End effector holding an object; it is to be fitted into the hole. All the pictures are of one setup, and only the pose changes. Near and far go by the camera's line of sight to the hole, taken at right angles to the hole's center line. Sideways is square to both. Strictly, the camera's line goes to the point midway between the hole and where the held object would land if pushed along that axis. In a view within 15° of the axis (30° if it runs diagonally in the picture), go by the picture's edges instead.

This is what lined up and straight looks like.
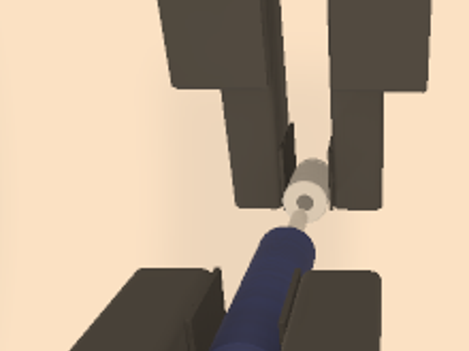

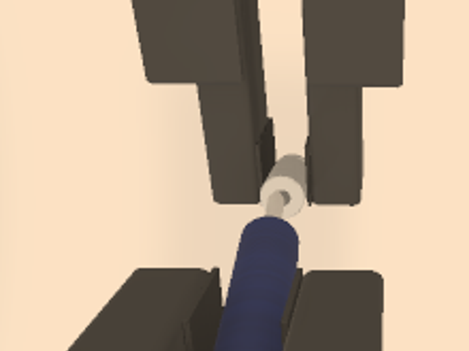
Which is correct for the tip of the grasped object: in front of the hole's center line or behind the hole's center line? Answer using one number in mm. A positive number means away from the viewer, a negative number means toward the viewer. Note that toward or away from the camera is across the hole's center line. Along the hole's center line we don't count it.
-3.5
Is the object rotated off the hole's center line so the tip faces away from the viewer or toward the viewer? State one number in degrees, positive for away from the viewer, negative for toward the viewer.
-2
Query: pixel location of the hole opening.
(282, 197)
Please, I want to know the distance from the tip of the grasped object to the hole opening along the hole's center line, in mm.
5.8 mm

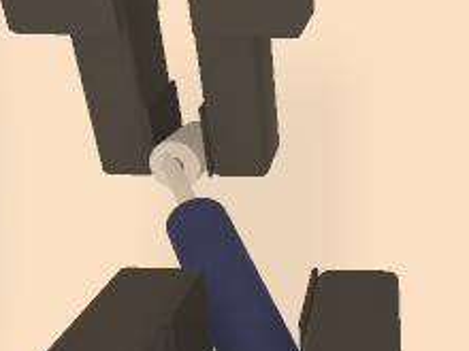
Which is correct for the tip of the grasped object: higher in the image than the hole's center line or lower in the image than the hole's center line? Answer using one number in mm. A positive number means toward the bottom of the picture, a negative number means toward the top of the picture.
-3.6
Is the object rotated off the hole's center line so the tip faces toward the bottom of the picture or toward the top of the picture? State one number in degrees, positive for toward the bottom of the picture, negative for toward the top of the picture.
-18
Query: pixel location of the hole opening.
(174, 166)
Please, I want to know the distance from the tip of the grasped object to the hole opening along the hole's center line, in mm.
1.1 mm

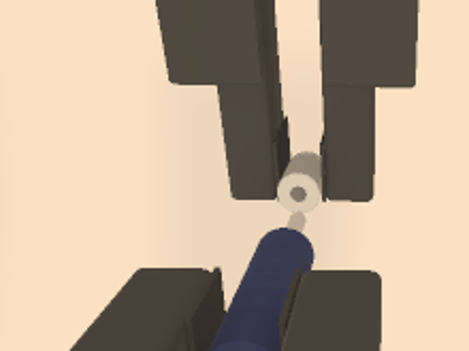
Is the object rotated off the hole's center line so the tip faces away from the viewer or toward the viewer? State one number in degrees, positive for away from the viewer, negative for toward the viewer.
+1
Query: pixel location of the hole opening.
(298, 194)
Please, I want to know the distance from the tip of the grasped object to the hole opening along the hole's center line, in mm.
11.8 mm

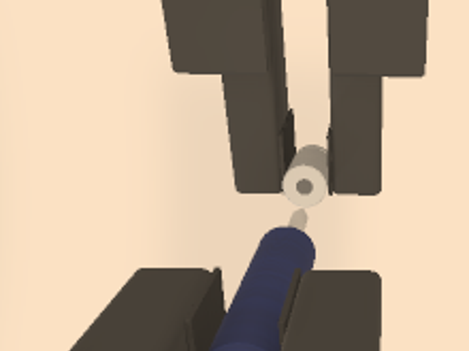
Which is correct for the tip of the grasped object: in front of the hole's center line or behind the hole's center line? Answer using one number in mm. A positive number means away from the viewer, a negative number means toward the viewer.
+2.8
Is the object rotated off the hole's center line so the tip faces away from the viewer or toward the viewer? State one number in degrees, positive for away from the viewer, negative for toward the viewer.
0
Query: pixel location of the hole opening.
(304, 187)
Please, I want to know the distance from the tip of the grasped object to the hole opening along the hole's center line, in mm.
8.6 mm
